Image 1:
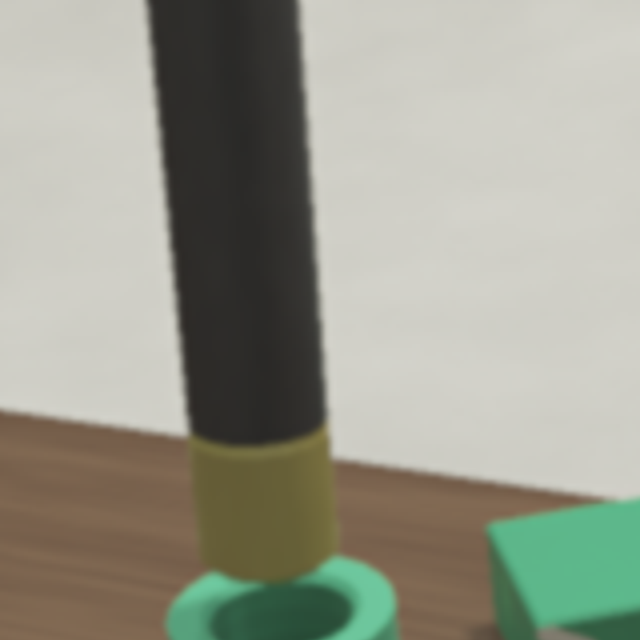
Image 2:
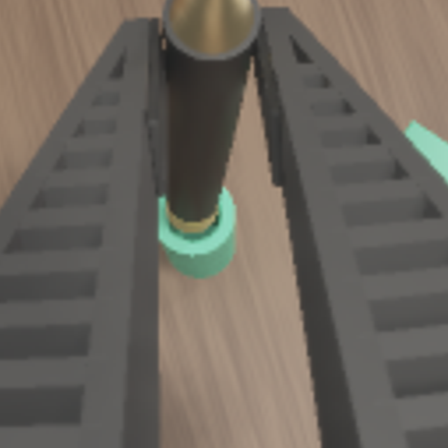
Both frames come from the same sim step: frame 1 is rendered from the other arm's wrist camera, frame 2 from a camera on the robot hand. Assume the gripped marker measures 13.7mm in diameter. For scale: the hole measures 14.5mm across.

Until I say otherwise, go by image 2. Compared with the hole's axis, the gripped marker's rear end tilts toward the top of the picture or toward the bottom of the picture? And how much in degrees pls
0°

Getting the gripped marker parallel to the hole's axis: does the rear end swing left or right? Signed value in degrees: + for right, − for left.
-4

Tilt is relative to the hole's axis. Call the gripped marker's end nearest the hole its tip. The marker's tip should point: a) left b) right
b

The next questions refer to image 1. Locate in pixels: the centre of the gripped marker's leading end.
(269, 558)

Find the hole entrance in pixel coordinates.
(280, 610)

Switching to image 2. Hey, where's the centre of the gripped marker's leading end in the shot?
(191, 208)

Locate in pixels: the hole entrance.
(193, 214)

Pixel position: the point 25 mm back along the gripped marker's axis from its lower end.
(193, 187)

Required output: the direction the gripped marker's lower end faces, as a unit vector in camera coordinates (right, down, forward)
[-0.02, 0.34, 0.94]

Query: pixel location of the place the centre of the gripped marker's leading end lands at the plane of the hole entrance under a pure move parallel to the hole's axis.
(192, 213)

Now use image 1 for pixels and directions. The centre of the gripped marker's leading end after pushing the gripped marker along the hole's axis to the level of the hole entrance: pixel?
(276, 611)

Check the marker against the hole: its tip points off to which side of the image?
Left

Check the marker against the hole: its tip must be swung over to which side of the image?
Right
